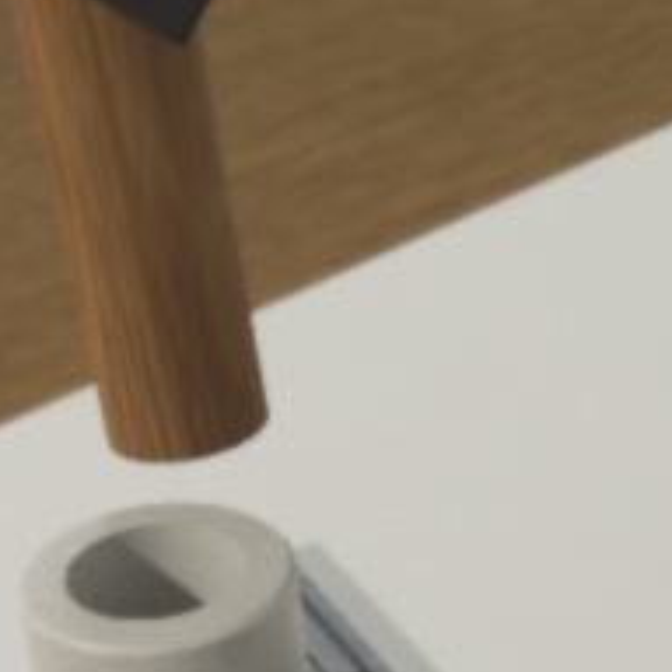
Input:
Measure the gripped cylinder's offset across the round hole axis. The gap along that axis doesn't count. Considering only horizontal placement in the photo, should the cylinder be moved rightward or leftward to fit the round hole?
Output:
It should be moved leftward.
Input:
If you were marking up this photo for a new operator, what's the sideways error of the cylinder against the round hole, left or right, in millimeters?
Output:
Right, 3 mm
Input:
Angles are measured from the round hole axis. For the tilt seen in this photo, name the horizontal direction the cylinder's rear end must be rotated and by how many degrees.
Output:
Right, 3.1°
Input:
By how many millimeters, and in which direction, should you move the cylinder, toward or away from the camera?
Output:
14 mm toward the camera
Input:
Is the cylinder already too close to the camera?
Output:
No
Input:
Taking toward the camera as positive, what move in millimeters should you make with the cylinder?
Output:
14 mm
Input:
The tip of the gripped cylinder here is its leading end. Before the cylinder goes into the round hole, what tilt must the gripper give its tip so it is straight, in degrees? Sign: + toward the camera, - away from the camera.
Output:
-3.2°
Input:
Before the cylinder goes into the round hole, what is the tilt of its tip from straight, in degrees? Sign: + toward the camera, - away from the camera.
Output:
+3.2°
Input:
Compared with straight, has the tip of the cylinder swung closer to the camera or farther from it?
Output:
closer
